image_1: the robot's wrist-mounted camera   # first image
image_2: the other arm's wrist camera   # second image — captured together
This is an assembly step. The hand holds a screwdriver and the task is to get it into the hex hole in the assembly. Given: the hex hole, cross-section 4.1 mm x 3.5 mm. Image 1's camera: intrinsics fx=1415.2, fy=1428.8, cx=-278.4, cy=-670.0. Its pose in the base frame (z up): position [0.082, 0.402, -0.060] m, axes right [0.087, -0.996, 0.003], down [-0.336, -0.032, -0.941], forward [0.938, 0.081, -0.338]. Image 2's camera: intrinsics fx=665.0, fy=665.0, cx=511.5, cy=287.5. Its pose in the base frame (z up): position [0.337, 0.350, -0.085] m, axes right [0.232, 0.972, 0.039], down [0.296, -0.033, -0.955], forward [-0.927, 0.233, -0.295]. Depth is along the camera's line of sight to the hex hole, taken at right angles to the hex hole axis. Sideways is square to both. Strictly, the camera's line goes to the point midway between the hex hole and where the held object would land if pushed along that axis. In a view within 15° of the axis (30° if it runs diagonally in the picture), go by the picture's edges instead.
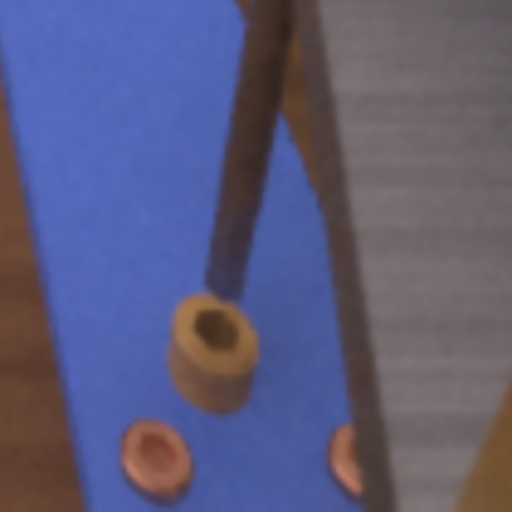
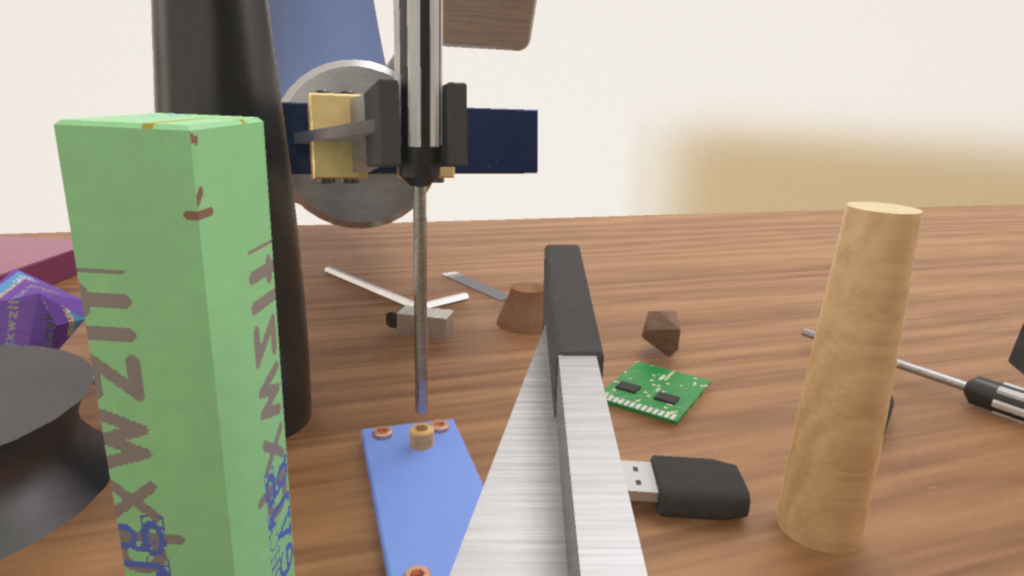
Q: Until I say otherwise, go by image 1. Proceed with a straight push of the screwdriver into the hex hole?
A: Yes. It's lined up and straight, so slide it straight in.
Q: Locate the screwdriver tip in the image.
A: (223, 286)
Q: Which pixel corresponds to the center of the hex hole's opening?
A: (216, 330)
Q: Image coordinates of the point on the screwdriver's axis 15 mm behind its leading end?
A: (248, 149)
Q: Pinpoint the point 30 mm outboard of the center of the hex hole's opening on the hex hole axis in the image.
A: (263, 52)
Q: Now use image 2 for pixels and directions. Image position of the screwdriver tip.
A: (421, 411)
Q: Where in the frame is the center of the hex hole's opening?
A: (421, 428)
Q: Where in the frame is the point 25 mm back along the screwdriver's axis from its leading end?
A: (420, 327)
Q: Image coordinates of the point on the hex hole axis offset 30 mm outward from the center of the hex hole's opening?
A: (421, 328)
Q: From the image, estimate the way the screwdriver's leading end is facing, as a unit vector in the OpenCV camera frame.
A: [-0.03, 0.95, 0.30]
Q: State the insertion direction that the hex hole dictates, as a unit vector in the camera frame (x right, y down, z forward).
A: [-0.04, 0.95, 0.30]
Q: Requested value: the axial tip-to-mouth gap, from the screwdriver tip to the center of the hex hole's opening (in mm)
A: 5.1
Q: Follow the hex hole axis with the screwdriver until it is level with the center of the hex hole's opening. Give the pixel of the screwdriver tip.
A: (421, 428)
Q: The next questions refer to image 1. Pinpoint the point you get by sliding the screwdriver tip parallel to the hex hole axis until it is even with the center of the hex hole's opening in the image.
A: (216, 330)
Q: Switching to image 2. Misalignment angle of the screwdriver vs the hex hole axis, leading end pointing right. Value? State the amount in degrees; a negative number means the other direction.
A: 0.3
